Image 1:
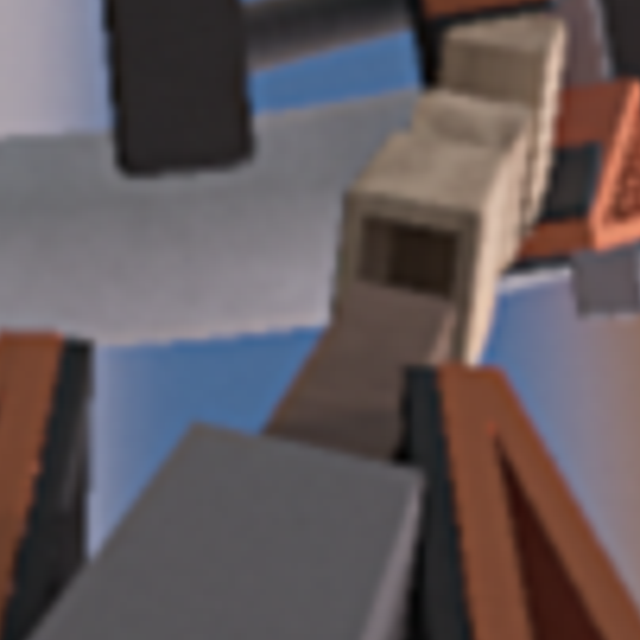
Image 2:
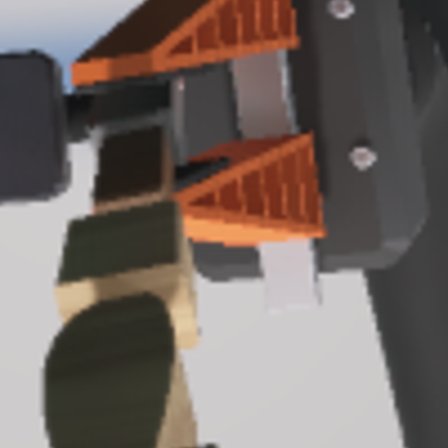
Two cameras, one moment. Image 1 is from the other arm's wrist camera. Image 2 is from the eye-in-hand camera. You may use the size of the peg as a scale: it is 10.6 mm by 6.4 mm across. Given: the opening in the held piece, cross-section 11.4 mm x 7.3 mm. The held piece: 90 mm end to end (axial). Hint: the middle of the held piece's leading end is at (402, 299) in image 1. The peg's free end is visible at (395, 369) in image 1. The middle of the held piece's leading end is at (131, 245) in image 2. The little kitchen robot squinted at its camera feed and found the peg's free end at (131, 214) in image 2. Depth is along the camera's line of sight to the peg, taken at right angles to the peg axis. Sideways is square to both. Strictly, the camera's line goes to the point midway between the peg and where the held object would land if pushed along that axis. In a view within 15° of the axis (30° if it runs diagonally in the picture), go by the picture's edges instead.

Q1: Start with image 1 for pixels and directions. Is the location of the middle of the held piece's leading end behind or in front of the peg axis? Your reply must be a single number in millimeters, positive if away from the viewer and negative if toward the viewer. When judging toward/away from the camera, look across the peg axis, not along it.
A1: 1.5

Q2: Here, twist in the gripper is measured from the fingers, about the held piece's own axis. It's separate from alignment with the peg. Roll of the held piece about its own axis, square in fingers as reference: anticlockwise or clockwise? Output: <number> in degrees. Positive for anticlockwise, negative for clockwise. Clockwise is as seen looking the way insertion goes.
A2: 18

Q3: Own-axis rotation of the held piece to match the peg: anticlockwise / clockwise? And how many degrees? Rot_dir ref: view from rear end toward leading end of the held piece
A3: 0°
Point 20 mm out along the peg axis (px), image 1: (435, 284)
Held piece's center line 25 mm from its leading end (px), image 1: (443, 219)
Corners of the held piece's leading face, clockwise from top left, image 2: (66, 219), (178, 196), (195, 271), (85, 293)
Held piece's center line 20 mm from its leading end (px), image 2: (127, 309)
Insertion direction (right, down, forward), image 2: [0.06, -0.28, 0.96]
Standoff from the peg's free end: 17.7 mm
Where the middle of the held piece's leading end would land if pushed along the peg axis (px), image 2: (134, 200)
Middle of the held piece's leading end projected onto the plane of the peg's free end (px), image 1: (362, 376)
